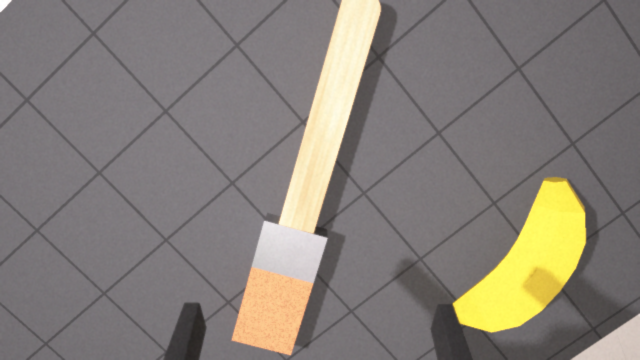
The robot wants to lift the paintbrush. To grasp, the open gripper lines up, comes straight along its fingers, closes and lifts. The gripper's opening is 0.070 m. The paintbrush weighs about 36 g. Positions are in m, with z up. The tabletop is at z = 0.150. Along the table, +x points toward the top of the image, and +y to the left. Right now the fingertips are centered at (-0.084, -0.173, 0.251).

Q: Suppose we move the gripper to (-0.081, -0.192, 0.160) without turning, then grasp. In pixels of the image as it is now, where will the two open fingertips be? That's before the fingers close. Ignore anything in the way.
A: (286, 211) and (424, 212)

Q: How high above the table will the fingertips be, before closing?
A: 0.010 m

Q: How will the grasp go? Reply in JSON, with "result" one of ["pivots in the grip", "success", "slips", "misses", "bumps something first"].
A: {"result": "bumps something first"}
